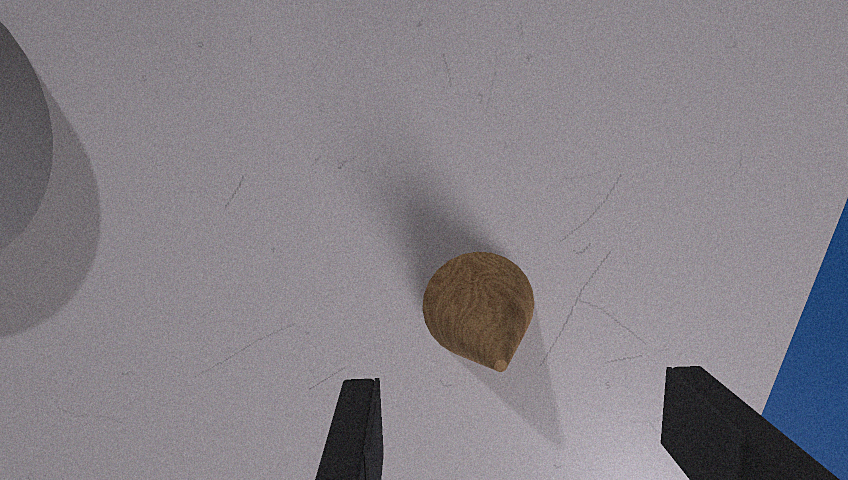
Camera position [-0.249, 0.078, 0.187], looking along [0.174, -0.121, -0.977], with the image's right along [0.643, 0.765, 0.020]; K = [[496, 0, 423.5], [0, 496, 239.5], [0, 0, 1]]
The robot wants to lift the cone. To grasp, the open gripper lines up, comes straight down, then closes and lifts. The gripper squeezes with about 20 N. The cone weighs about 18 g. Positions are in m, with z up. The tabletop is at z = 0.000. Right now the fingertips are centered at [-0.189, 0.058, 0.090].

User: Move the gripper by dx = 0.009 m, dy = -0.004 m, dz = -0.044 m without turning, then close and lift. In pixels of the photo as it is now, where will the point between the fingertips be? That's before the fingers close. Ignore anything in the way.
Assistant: [501, 361]

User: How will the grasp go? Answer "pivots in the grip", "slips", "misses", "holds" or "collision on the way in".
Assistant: holds

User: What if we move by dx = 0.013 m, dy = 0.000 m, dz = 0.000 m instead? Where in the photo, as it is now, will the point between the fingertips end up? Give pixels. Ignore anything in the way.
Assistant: [559, 451]

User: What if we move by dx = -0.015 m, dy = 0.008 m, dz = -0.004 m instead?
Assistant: [506, 333]

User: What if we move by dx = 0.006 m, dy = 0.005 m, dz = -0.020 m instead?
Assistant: [535, 372]

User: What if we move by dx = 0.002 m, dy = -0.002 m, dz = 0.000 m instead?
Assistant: [518, 423]

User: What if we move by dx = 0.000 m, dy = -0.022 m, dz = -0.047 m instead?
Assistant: [434, 370]
